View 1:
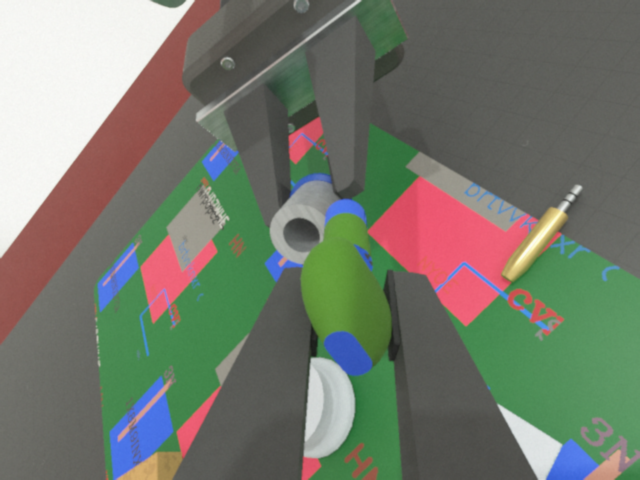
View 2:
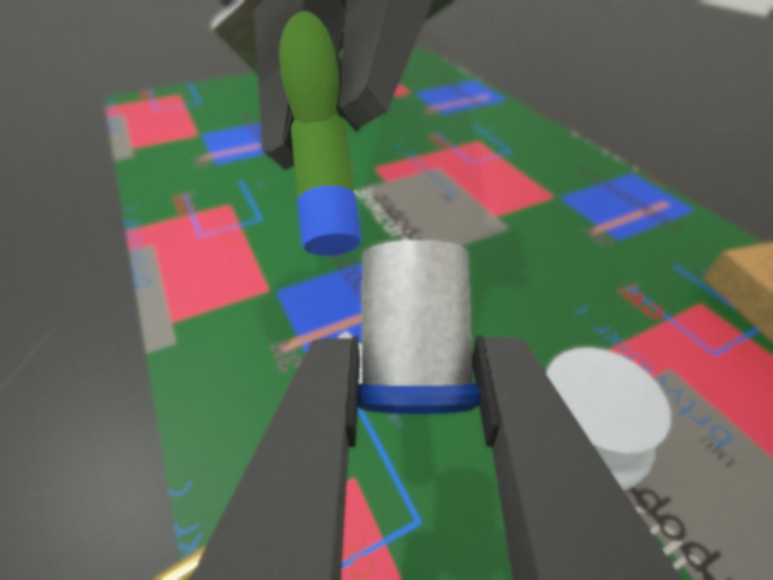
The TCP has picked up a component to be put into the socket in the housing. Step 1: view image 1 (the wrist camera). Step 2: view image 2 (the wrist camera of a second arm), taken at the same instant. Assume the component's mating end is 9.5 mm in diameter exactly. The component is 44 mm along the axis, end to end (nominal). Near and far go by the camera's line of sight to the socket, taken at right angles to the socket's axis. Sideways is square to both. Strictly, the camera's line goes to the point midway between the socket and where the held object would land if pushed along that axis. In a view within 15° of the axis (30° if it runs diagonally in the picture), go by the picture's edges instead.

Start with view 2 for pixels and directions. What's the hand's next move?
Tilt the component's back end 8 degrees to the right and 6 degrees nearer to the camera, pivoting on its tip. Shift the component 13.4 mm to the right and 0.8 mm nearer to the camera. Then slide it straight in.
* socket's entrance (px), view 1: [301, 235]
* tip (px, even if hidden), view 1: [345, 217]
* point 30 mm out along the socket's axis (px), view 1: [257, 303]
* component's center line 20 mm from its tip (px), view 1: [346, 260]
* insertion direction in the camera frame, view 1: [0.23, -0.43, 0.87]
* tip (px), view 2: [332, 245]
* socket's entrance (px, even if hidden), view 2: [414, 255]
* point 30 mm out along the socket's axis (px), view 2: [412, 86]
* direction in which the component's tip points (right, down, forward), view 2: [0.14, 0.95, -0.27]
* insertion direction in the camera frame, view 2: [0.00, 0.99, -0.17]
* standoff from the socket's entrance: 1.8 mm
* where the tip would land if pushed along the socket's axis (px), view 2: [332, 255]
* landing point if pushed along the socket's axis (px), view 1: [346, 214]
